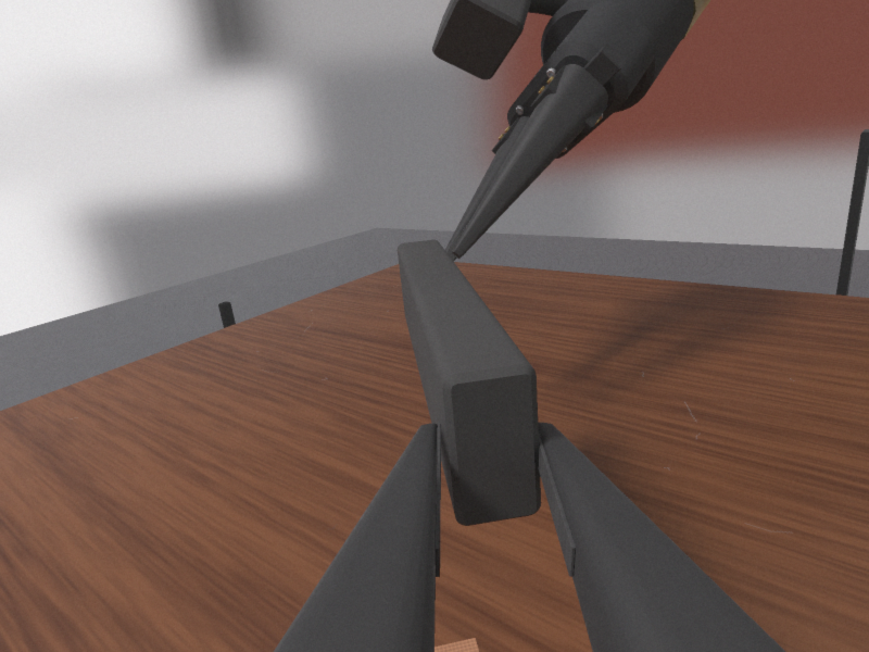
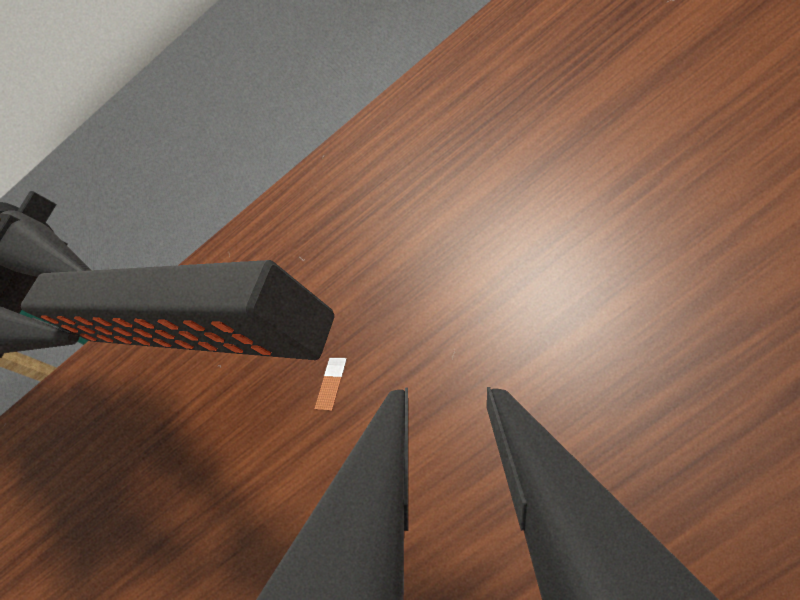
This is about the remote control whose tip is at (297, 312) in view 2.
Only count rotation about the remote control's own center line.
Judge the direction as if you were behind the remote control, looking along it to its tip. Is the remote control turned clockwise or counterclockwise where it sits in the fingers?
counterclockwise
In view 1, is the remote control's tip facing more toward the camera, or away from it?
away
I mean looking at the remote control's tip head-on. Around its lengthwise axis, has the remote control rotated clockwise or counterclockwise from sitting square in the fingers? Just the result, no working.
clockwise
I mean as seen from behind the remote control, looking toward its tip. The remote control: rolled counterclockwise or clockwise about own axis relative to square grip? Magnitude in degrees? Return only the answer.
4° counterclockwise
